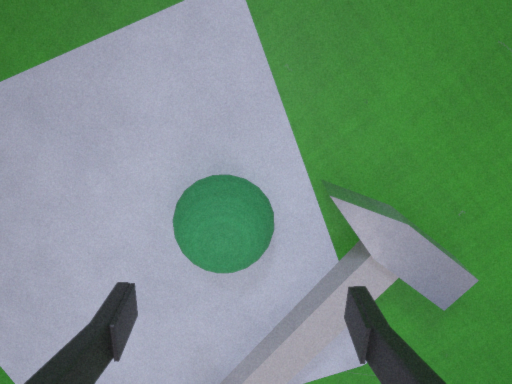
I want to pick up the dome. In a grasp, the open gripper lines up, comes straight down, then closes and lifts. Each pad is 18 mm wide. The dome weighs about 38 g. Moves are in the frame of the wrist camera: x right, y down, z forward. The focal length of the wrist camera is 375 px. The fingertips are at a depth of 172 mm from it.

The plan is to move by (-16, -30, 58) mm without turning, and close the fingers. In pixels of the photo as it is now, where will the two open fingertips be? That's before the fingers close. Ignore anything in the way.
(141, 222) and (297, 225)

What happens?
It's held firmly, and lifts cleanly.
